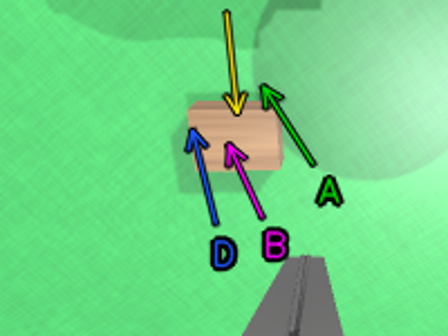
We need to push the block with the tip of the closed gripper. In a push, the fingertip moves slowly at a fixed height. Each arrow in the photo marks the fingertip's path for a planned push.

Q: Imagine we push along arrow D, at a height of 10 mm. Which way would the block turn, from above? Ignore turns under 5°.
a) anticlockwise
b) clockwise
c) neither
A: b
